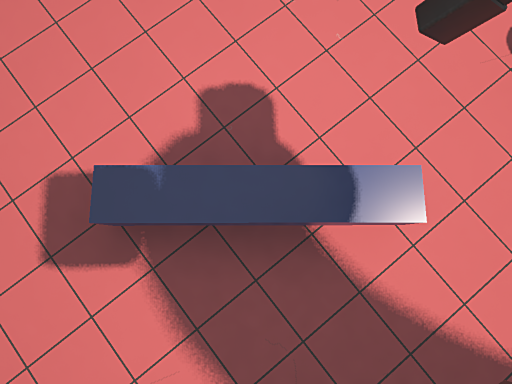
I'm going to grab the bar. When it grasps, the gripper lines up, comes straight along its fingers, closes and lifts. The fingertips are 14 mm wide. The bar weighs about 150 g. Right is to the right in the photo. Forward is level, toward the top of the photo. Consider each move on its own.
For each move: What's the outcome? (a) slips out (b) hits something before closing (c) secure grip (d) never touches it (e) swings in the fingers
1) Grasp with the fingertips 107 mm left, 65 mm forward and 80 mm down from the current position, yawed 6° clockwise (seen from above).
b
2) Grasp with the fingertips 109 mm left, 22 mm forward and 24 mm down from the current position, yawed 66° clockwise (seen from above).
d
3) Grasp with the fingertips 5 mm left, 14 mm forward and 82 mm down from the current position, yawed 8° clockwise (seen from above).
c
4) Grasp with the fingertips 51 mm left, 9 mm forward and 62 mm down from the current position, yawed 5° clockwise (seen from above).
d
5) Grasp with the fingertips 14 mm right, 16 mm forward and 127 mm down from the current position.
b
